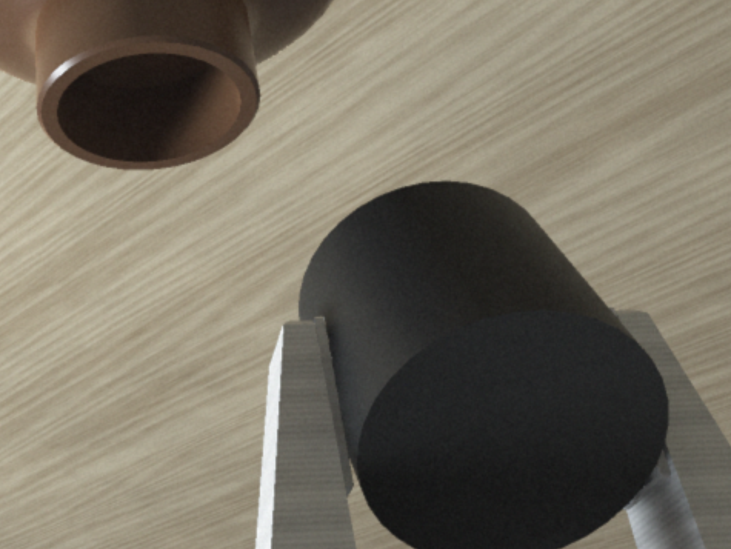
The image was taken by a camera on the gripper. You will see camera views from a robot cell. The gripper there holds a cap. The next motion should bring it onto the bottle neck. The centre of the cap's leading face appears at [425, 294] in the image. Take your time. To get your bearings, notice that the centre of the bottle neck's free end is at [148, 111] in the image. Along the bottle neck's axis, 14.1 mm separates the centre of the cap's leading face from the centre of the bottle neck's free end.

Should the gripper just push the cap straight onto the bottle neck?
No. Swing the cap's back end 7.2° to the left and 29.8° further from the camera, pivoting on its leading end. Shift the cap 27 mm to the left and 26 mm nearer to the camera. Then push it straight on.

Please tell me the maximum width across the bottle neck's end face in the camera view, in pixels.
215 px

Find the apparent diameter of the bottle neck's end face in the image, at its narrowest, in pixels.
127 px

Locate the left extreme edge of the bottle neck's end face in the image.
[44, 128]

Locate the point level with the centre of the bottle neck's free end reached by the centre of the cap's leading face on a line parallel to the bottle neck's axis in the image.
[401, 192]

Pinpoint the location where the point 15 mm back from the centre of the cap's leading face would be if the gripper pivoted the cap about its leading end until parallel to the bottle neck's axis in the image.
[454, 418]

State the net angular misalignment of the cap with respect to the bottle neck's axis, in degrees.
30.6°
